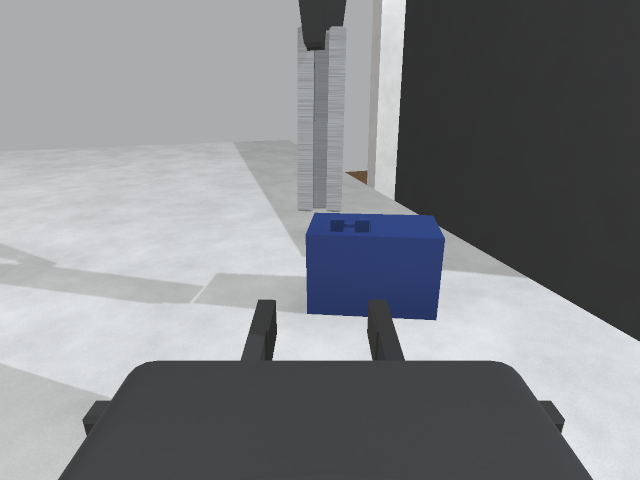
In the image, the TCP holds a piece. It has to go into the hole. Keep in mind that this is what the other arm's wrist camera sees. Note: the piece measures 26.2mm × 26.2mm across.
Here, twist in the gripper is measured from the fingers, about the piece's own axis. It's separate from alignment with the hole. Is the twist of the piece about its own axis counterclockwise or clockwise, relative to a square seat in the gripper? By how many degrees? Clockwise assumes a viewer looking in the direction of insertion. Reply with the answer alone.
11.2° counterclockwise

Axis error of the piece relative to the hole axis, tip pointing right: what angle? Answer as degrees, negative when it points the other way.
-1.0

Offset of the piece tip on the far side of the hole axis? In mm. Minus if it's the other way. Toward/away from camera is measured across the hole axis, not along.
-11.5

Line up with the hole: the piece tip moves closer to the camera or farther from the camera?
Farther

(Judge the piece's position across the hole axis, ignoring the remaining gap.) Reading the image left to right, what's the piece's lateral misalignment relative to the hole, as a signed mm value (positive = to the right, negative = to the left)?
-18.8 mm

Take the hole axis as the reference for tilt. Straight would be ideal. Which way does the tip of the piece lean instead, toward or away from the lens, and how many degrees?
Toward the lens, 4.9°

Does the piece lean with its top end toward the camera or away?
away

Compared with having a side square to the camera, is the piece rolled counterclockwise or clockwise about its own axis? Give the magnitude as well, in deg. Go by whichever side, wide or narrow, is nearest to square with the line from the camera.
1.4° clockwise

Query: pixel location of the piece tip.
[320, 207]

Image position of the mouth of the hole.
[349, 224]

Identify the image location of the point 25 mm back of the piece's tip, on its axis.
[320, 167]

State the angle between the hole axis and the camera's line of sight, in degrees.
71.6

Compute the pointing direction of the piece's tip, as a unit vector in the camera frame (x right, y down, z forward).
[-0.01, 0.96, 0.27]

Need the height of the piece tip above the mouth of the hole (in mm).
15.1

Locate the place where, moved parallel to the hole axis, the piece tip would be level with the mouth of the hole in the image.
[320, 230]

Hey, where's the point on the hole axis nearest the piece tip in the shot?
[349, 202]

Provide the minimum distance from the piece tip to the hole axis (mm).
22.0

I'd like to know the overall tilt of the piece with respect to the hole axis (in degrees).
5.0
